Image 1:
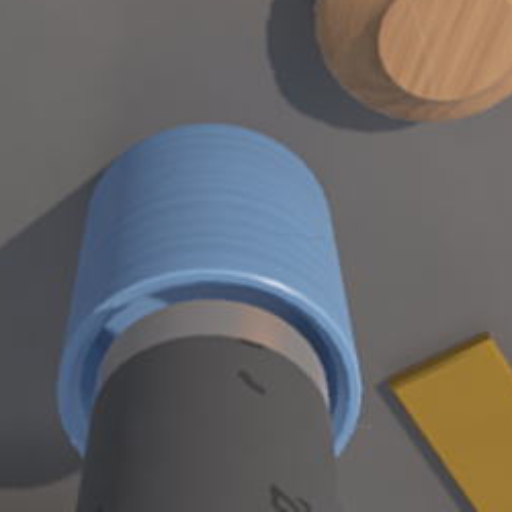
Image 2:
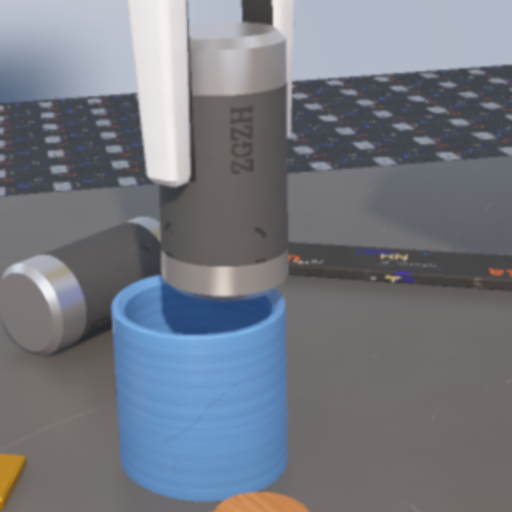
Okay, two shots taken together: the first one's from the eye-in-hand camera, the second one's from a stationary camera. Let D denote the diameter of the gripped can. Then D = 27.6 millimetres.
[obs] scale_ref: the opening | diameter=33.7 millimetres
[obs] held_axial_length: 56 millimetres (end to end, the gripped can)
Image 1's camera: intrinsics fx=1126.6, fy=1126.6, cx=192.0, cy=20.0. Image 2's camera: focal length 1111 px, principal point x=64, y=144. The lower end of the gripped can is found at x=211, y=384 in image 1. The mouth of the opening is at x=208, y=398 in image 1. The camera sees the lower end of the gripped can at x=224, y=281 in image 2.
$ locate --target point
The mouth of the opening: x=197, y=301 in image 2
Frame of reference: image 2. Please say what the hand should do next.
Move the gripped can 6 mm left and 5 mm away from the camera. Then slide it straight in.

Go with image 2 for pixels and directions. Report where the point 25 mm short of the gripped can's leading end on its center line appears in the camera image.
x=222, y=172

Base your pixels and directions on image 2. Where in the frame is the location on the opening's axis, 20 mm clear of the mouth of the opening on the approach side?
x=194, y=218

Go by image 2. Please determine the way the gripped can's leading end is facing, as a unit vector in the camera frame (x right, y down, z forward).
[0.05, 0.97, 0.24]

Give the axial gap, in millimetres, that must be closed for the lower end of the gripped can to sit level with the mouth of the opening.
7 mm

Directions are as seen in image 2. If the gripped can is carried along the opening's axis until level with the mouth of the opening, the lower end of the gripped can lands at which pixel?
x=225, y=310

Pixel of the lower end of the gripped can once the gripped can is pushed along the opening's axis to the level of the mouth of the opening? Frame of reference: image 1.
x=210, y=347

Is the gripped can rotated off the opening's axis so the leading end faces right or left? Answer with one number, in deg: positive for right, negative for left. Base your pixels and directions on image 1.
1

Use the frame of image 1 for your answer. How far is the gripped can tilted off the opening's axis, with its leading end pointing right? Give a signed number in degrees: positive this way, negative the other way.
1
